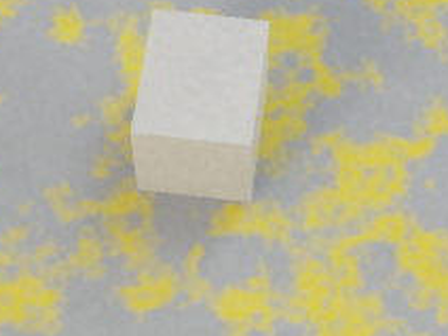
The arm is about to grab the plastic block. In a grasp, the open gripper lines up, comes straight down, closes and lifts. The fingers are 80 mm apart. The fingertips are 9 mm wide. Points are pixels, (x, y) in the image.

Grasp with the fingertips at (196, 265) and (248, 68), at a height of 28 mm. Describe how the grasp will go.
A finger hits the plastic block on the way in.
